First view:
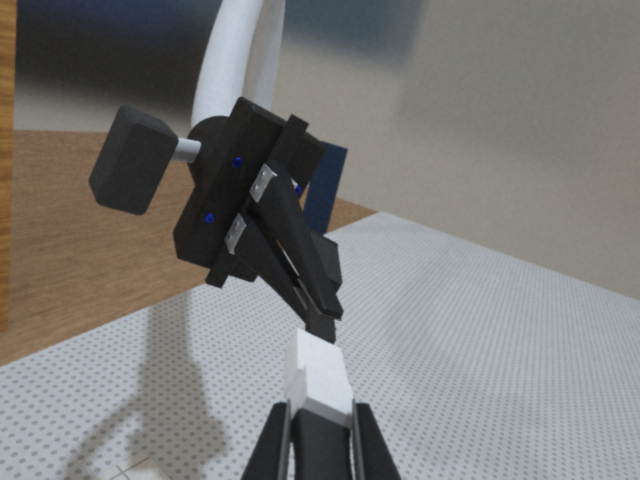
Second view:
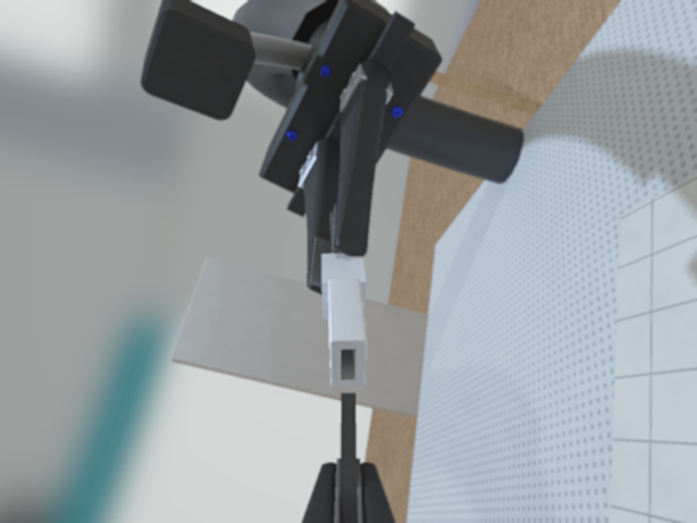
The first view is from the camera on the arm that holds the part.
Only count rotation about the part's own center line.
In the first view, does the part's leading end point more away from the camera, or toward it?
away

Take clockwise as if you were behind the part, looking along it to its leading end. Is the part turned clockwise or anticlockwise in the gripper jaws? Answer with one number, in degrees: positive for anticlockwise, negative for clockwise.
-28

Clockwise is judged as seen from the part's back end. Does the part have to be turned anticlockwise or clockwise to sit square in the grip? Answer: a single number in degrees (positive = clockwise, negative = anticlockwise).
-28

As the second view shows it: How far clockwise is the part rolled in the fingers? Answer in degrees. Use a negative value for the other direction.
-28
